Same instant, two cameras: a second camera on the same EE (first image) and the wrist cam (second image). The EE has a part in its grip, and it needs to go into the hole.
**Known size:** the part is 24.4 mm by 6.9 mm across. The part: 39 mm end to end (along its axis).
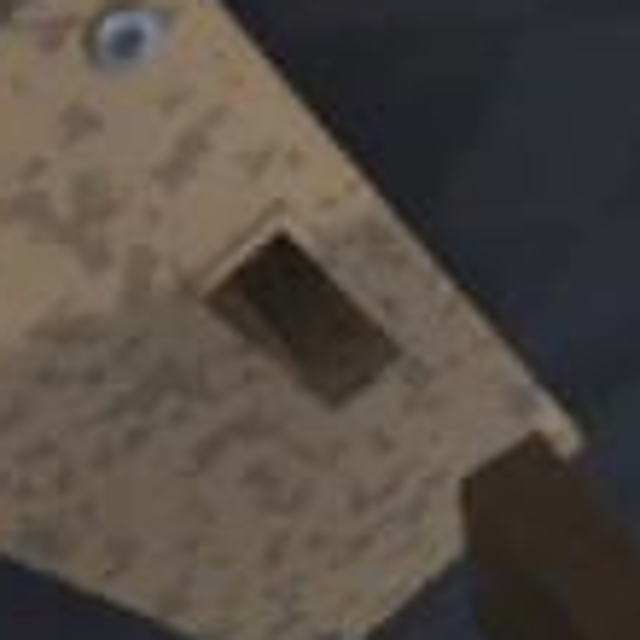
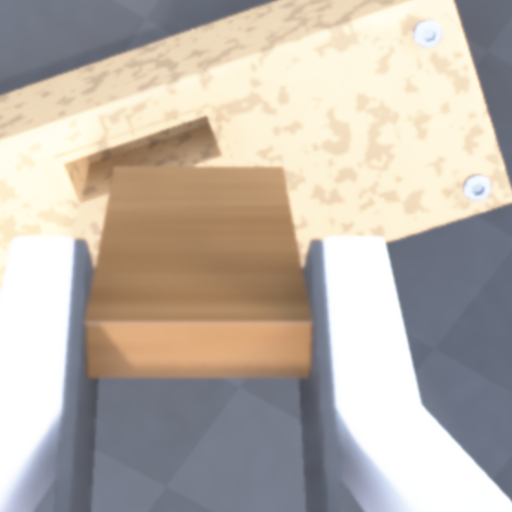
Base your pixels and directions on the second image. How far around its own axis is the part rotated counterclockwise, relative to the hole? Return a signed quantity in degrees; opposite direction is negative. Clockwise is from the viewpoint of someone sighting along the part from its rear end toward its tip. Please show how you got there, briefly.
Across its tip, its midline runs from (114,187) to (282,187)
Matched to the hole, that would run from (120,213) to (278,161)
So it's rolled about 20° clockwise
Answer: -20

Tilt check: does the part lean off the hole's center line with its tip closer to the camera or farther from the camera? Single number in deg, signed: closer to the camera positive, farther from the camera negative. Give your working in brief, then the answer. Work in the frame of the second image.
If it were straight, the part would be seen about 26° from end-on
It's seen about 26° from end-on
Its rear end leans 26 - 26 = 0°
Answer: 0

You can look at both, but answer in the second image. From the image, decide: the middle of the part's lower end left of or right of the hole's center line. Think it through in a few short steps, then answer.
Tip at (198,187), hole at (142,159)
Gap along the axis ≈ 18.4 mm
Pushed straight in, it lands at (198,136)
Its miss has a component of 54.4 px right
Scale that way ≈ 6.12 px/mm
Offset = 54.4 / 6.12 = 8.9 mm
Answer: Right

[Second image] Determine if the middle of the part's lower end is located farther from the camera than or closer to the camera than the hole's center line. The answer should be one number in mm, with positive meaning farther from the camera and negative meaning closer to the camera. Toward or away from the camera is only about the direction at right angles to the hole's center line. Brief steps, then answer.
The second image: tip at (198,187), hole at (142,159)
The first image: tip at (501,533), hole at (310,328)
Let g be the gap along the axis, d the offset away from the second image's camera, and s the offset to the right in the second image
s ≈ 8.9 mm
In the second image it looks 3.0 mm out along the axis: 0.42 g + 0.9 d - 0.06 s = 3.0
In the first image it looks 20.8 mm out along the axis: 0.86 g - 0.17 d + 0.49 s = 20.8
Solving: g = 18.2 mm, d = -4.6 mm
Answer: -4.6
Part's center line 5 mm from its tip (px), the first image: (541,581)
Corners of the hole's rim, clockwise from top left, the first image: (198,300), (281,226), (406,351), (335,414)
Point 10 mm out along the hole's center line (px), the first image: (384,422)
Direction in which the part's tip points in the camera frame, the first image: [-0.65, -0.66, 0.38]
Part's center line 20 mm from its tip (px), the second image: (198,259)
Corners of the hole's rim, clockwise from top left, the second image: (62,163), (207,114), (222,156), (79,203)
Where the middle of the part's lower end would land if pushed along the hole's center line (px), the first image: (365,366)
